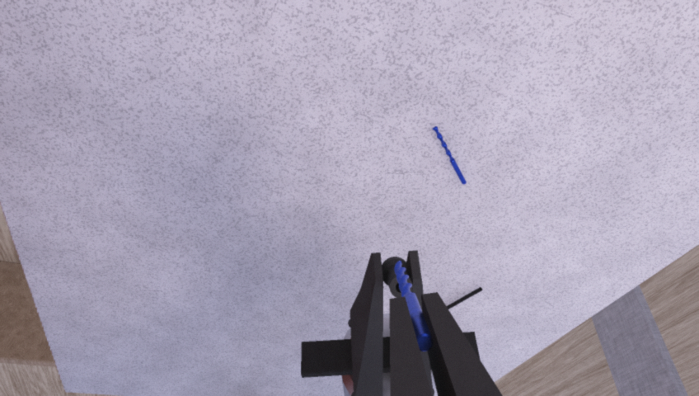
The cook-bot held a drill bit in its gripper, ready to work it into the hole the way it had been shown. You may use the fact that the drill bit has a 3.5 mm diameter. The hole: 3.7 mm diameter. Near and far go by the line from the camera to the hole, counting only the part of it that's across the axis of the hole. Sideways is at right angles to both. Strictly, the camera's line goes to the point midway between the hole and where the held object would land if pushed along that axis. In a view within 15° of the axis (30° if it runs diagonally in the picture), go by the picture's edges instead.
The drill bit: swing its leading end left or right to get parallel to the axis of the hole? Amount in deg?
1 deg left
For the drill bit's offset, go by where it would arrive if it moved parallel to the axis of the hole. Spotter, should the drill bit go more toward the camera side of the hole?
No
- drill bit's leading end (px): (398, 266)
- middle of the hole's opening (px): (401, 287)
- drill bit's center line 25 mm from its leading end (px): (406, 288)
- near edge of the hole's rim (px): (399, 282)
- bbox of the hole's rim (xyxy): [395, 281, 406, 292]
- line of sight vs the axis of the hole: 17 deg
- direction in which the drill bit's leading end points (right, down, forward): [0.01, -0.09, 1.00]
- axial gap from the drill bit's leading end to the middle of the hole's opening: 6 mm
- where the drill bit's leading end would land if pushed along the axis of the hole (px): (396, 261)
